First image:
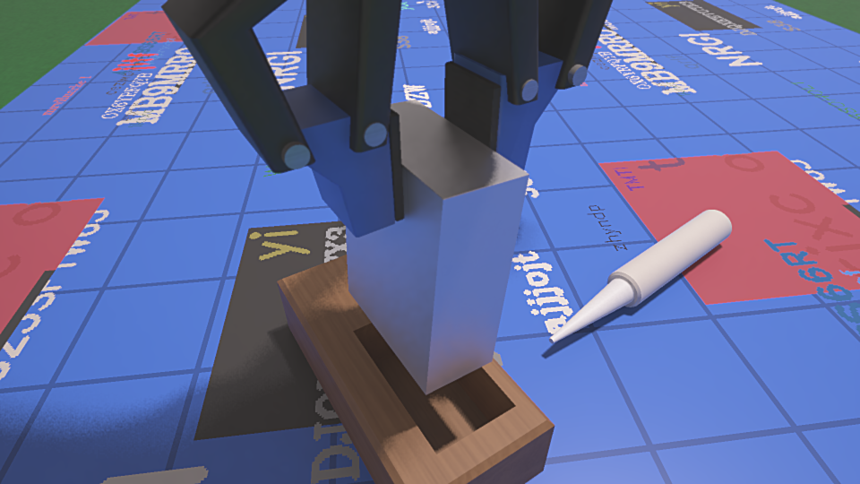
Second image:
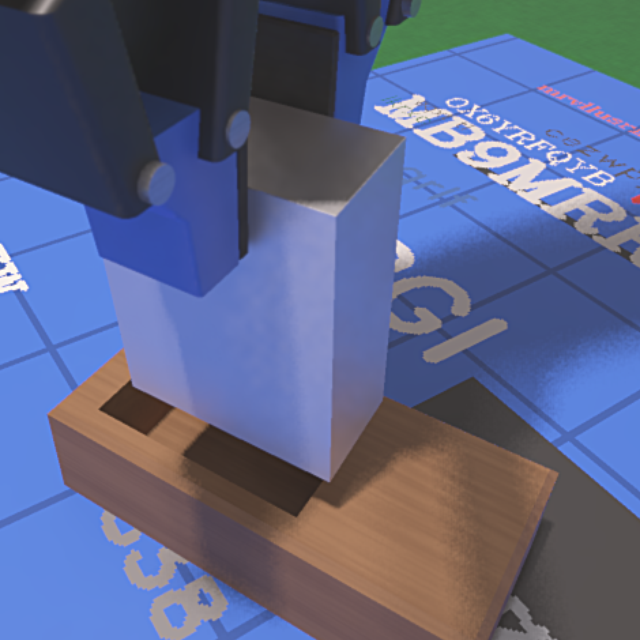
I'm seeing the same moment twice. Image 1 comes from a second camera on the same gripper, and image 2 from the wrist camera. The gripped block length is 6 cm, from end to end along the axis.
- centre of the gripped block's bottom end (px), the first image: (415, 324)
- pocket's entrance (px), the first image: (428, 365)
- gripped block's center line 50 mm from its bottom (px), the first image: (424, 178)
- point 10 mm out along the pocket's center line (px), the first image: (428, 344)
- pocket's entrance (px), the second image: (227, 418)
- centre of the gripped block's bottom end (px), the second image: (255, 393)
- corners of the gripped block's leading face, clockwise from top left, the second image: (195, 320), (382, 400), (329, 482), (133, 386)
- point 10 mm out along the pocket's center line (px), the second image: (226, 385)
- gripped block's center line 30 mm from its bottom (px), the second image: (246, 282)
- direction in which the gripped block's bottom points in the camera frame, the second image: [0.05, 0.75, 0.66]
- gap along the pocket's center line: 12 mm
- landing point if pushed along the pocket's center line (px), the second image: (255, 432)
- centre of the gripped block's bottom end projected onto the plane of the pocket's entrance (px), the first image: (416, 350)
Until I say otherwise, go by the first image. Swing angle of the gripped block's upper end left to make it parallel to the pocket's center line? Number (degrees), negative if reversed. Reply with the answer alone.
4
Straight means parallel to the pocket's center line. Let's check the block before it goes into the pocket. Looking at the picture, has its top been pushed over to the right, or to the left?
Right
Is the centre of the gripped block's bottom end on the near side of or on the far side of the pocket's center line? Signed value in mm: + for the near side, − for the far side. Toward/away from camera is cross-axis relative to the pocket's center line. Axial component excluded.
-6
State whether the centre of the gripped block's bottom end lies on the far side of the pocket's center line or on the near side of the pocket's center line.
far side
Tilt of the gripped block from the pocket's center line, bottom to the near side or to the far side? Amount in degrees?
near side, 2°
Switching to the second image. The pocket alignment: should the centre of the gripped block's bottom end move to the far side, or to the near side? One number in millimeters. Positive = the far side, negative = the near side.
4
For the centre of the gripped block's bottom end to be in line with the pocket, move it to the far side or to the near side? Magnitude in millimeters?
far side, 4 mm
